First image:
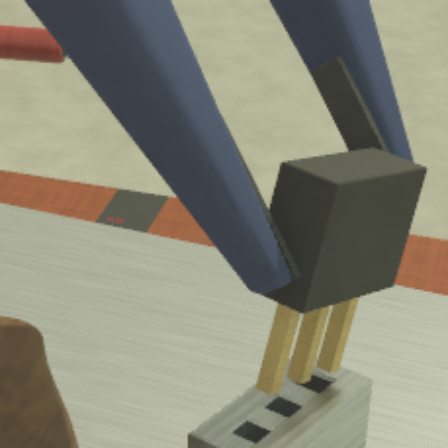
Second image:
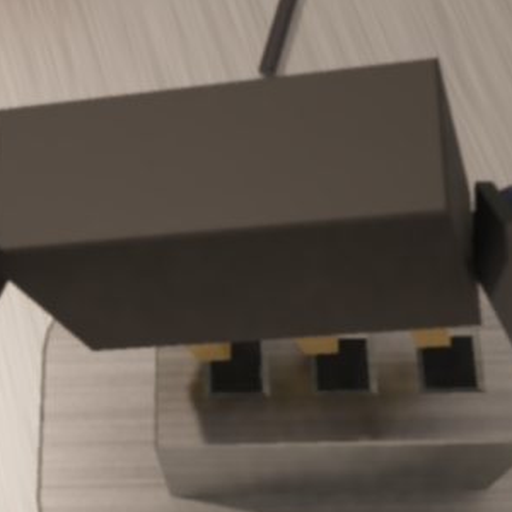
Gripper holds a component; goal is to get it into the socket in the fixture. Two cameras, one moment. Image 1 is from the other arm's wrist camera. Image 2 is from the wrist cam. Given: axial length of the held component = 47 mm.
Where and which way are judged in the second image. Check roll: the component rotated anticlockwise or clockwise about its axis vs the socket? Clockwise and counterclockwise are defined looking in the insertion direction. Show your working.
Across its leading end, its midline runs from (199, 345) to (449, 328)
Matched to the socket, that would run from (199, 348) to (448, 325)
So it's rolled about 2° clockwise
=> Clockwise
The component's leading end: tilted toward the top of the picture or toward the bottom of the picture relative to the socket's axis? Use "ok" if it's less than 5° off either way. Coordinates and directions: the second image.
ok
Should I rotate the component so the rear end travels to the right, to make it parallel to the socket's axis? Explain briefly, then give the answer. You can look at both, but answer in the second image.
Leading end at (321, 337)
30 mm back along its center line: (256, 237)
If it were straight, that would be at (340, 249)
The difference has a component of 83.0 px to the left
At about 11.32 px/mm, that's 83.0 / 11.32 = 7.3 mm
Its rear end leans asin(7.3 / 30) = 14° that way, so its leading end points to the right
=> Yes
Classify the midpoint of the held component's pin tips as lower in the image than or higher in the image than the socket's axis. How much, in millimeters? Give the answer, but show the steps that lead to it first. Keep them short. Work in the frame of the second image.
Leading end at (321, 337), socket at (342, 362)
Gap along the axis ≈ 5.6 mm
Pushed straight in, it lands at (318, 350)
Its miss has a component of 12.6 px toward the top of the picture
Scale that way ≈ 8.81 px/mm
Offset = 12.6 / 8.81 = 1.4 mm
=> Higher, 1.4 mm
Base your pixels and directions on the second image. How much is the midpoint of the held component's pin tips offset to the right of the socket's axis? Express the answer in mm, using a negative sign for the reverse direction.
-2.7
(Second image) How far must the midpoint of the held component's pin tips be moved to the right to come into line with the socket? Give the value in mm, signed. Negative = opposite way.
+2.7
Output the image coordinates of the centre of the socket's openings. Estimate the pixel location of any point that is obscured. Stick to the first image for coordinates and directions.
(283, 404)
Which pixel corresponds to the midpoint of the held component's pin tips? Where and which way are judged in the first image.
(298, 378)
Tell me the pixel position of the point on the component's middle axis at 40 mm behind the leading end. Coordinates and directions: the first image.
(347, 198)
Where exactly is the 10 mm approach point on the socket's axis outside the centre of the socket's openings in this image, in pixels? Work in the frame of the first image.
(286, 363)
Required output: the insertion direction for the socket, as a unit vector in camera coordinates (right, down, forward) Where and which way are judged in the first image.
[-0.02, 0.90, 0.43]
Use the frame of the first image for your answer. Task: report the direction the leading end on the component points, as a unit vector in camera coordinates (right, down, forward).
[-0.21, 0.94, 0.28]
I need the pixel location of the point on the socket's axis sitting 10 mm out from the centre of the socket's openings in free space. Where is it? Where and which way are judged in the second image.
(349, 339)
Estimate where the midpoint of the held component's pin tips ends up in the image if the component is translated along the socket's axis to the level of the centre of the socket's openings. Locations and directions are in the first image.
(296, 401)
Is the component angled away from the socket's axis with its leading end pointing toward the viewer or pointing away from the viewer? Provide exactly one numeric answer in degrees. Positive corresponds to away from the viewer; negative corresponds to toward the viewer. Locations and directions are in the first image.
-11
